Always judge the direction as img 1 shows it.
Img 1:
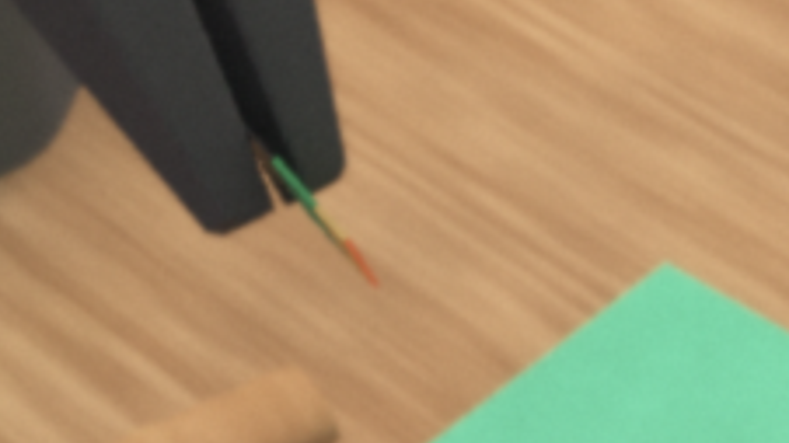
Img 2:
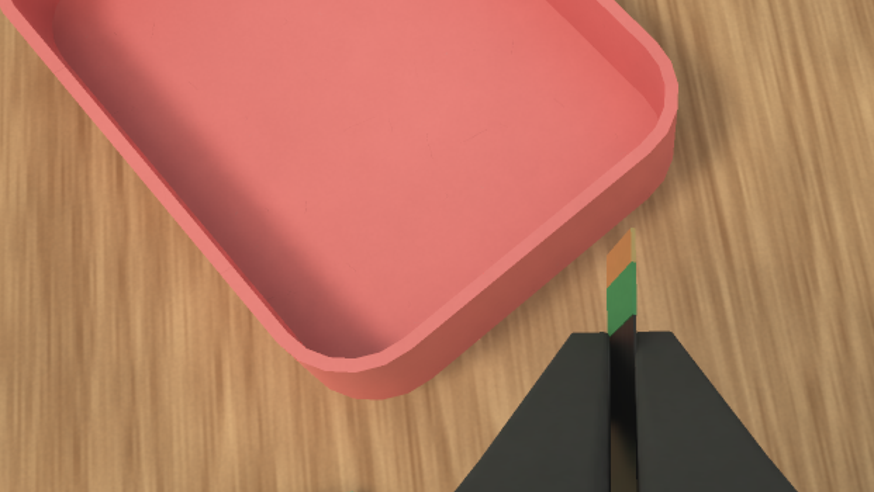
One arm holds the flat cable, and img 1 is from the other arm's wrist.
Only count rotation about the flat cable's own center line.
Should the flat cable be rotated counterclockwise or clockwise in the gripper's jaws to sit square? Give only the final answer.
Clockwise
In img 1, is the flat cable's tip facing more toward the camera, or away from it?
Toward
